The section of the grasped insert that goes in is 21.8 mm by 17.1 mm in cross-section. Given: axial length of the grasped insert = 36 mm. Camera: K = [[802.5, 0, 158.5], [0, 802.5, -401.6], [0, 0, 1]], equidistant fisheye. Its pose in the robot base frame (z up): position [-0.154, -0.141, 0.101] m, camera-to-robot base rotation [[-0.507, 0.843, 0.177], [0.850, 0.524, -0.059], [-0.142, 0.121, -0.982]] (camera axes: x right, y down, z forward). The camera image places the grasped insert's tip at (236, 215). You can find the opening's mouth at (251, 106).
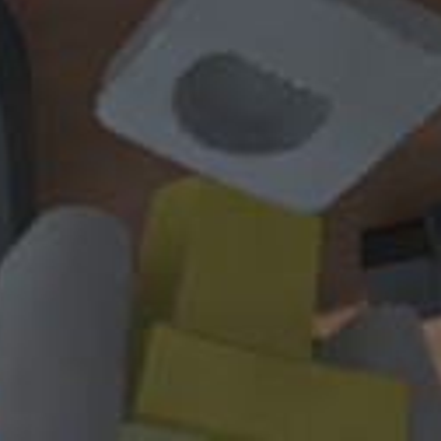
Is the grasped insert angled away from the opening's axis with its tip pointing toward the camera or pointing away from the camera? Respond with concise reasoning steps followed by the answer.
If it were straight, the grasped insert would be seen about 51° from end-on
It's seen about 61° from end-on
Its tail end leans 61 - 51 = 10° away from the camera, so its tip points toward the camera
Answer: Toward

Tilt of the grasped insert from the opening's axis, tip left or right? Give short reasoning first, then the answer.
Tip at (236, 215)
30 mm back along its center line: (201, 422)
If it were straight, that would be at (213, 409)
The difference has a component of 10.5 px left
At about 9.6 px/mm, that's 10.5 / 9.6 = 1.1 mm
Its tail end leans asin(1.1 / 30) = 2° that way, so its tip points right
Answer: Right

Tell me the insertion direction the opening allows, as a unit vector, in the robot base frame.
[0.00, 0.00, -1.00]

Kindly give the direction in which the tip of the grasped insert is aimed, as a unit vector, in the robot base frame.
[-0.17, -0.06, -0.98]

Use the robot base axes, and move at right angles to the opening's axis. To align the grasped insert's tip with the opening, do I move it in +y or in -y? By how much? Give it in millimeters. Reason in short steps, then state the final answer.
Move right ≈ 0.8 mm, along [-0.51, 0.86, 0.00]
Move away from the camera ≈ -3.6 mm, along [0.86, 0.51, 0.00]
y: 0.8 × 0.86 + -3.6 × 0.51 = -1.1 mm
Answer: 1.1 mm -y

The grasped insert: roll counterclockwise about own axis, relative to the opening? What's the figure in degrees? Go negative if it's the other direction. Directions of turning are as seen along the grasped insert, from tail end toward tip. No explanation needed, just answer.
0

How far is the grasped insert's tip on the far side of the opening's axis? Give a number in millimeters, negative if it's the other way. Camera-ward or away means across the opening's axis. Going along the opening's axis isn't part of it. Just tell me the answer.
3.6

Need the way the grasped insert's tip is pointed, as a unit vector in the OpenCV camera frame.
[0.18, -0.30, 0.94]

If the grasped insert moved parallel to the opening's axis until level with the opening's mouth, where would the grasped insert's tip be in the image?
(244, 122)
